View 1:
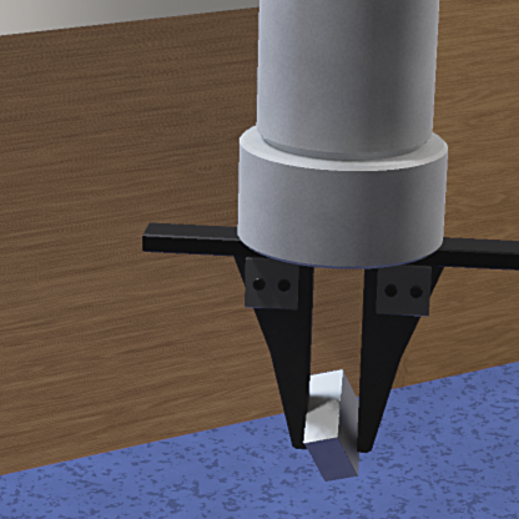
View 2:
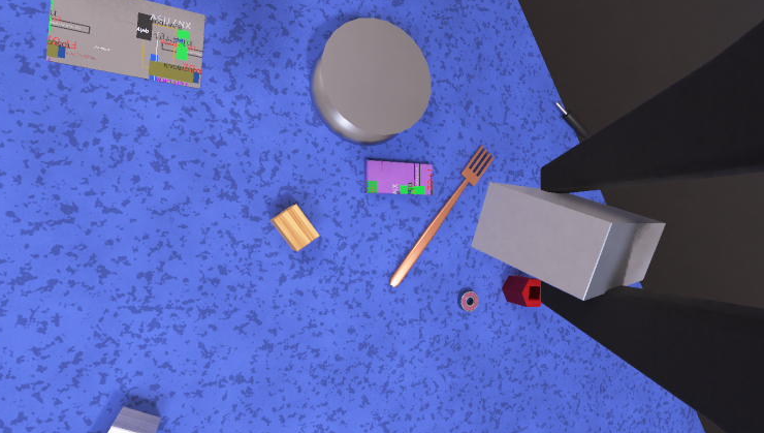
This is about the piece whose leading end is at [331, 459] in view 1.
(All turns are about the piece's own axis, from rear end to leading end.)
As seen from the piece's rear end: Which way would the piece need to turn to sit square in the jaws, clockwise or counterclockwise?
Counterclockwise
